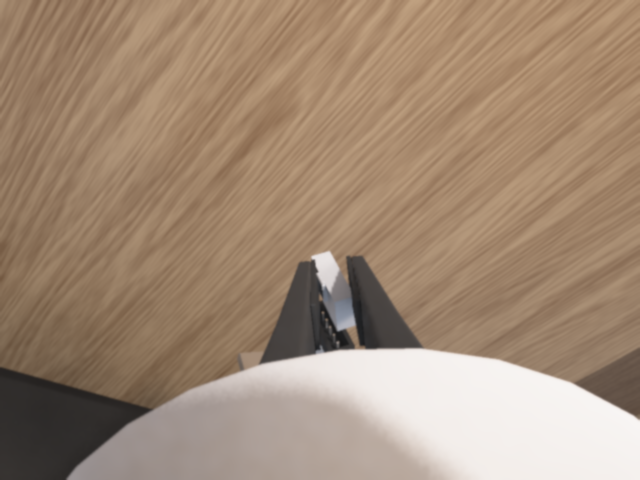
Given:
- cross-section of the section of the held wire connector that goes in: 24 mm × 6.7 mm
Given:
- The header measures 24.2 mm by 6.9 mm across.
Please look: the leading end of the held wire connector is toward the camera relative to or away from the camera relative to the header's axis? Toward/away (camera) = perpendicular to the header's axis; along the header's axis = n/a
Toward

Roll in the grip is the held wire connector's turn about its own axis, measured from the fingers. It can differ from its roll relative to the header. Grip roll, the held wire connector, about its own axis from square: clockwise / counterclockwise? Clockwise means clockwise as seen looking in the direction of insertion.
Counterclockwise

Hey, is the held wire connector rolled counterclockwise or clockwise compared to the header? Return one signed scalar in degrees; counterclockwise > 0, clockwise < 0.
-1

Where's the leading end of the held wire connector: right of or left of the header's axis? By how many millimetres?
Right, 2.1 mm

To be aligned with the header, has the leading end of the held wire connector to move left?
Yes
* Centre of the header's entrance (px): (330,324)
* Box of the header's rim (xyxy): [312, 301, 349, 349]
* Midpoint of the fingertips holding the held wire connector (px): (332,275)
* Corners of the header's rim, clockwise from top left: (312,306), (327,301), (349,344), (332,349)
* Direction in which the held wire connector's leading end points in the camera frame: [0.10, 0.78, 0.62]
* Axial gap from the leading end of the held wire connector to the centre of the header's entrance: 17.5 mm
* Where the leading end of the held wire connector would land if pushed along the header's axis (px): (335,336)
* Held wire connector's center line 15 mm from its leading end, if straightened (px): (334,276)
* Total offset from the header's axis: 6.4 mm
